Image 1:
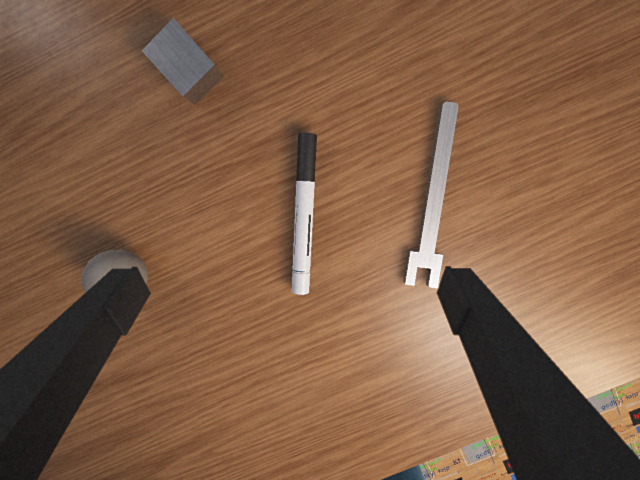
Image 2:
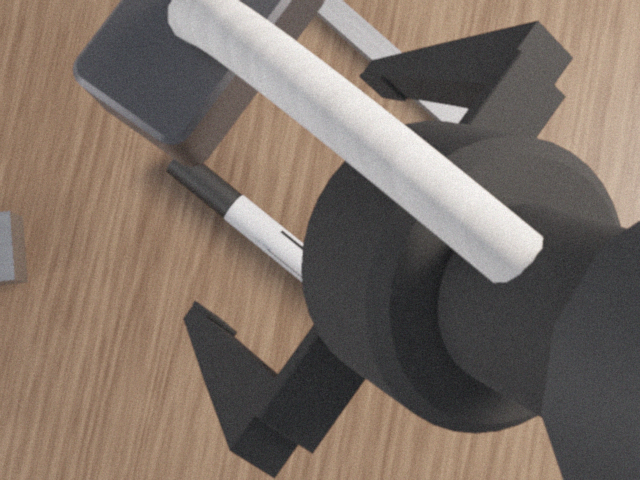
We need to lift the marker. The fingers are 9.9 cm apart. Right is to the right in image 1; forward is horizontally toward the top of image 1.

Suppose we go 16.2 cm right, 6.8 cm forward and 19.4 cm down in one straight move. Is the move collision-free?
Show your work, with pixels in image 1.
Path of the gripper's tip: (292, 279) to (485, 152)
Height above the table: 18.1 cm to -1.3 cm
After 24.1 cm, a finger hits the table at (534, 163).
Answer: No.
